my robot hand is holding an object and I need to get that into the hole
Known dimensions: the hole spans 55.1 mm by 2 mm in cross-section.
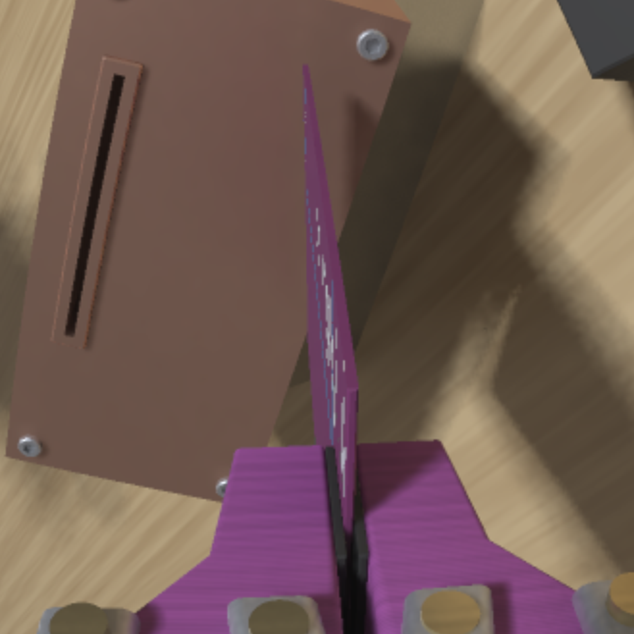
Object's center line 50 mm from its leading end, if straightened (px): (327, 378)
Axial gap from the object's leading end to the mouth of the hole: 6 mm
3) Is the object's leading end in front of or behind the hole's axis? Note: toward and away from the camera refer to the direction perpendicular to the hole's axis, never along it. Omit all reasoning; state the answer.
In front
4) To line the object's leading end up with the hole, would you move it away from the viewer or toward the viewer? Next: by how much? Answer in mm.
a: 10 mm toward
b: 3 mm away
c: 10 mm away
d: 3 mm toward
c
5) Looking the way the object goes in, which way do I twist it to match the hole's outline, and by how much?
Clockwise, 17°
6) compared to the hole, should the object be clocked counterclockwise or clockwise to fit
clockwise
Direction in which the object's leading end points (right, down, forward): [-0.01, -0.54, 0.84]
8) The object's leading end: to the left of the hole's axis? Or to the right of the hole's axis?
Right
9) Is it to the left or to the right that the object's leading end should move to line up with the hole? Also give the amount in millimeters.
Left, 39 mm
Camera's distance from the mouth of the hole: 16.6 cm
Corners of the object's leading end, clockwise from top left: (302, 72), (308, 72), (312, 334), (307, 334)
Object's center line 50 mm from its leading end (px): (325, 386)
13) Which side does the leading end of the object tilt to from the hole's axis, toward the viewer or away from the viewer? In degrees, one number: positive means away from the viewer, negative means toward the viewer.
-1
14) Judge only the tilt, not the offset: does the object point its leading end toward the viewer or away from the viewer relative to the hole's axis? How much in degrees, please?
Toward, 1°
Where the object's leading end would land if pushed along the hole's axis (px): (306, 198)
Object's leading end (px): (308, 212)
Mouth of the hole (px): (91, 215)
